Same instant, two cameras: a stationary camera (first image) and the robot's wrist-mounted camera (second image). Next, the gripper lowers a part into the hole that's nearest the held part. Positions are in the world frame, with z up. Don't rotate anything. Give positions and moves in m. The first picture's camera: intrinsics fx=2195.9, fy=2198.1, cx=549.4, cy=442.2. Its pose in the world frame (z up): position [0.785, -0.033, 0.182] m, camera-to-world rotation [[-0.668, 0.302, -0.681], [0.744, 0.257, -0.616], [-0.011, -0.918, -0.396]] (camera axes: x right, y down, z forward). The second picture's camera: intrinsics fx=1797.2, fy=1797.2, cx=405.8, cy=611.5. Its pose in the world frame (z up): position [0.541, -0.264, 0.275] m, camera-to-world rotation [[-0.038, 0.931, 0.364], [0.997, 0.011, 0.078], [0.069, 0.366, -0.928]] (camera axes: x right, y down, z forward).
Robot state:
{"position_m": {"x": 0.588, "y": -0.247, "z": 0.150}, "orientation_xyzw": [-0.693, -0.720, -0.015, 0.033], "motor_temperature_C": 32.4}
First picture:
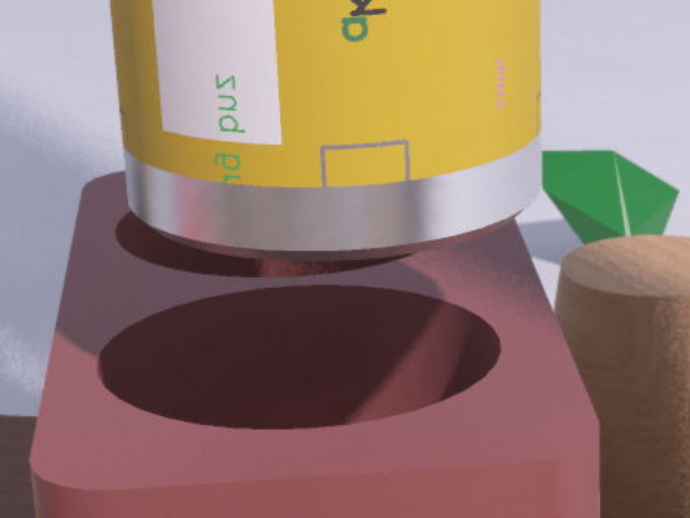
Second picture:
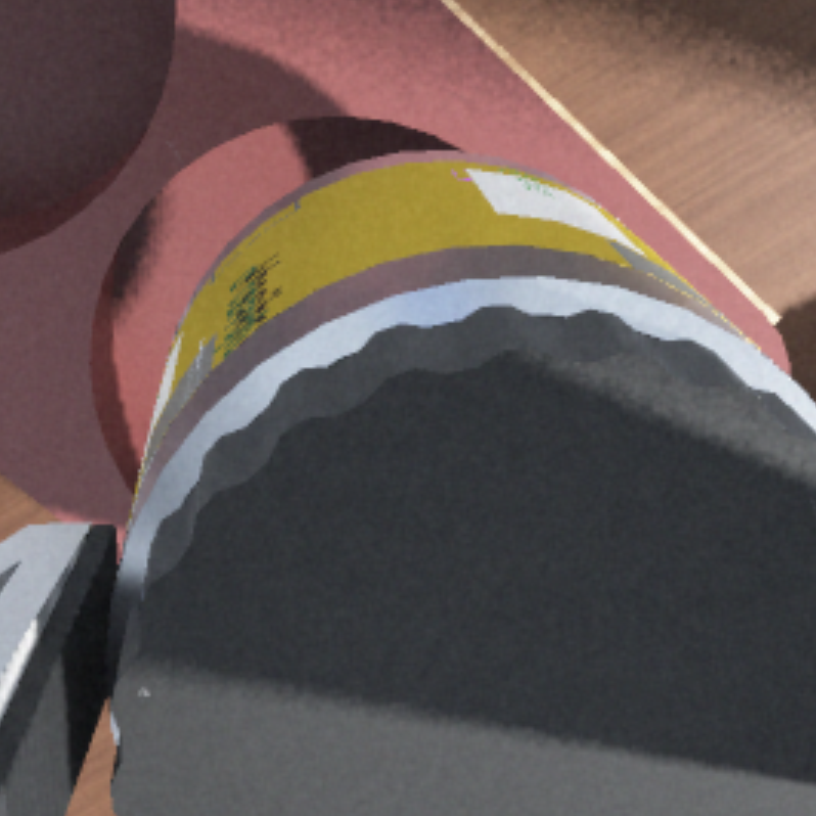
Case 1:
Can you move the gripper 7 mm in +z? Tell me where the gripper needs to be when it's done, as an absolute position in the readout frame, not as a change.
{"x": 0.588, "y": -0.247, "z": 0.157}
